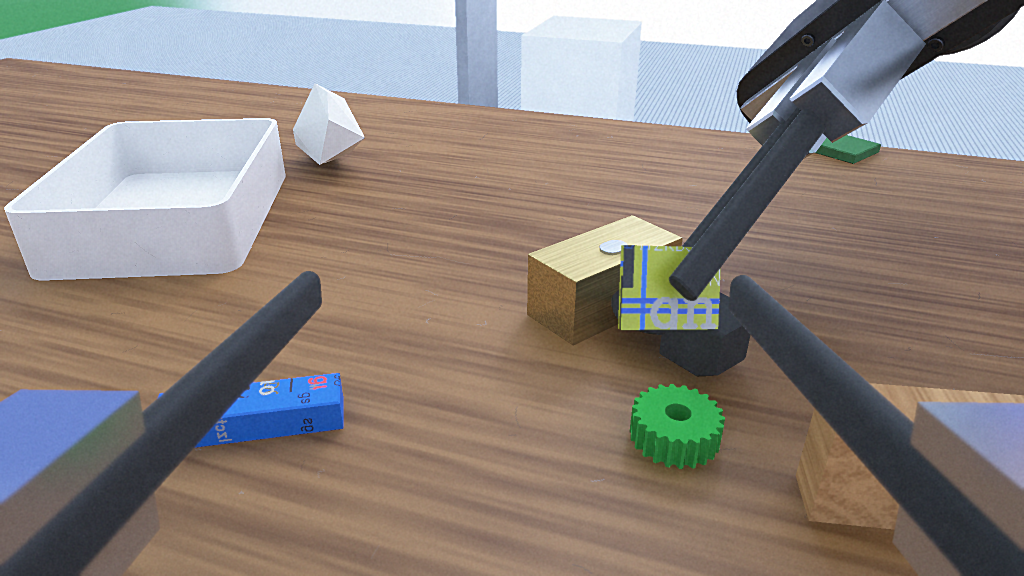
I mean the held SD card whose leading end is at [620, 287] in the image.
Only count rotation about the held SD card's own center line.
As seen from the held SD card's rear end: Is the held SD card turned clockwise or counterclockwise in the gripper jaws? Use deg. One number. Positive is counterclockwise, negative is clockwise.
15.6
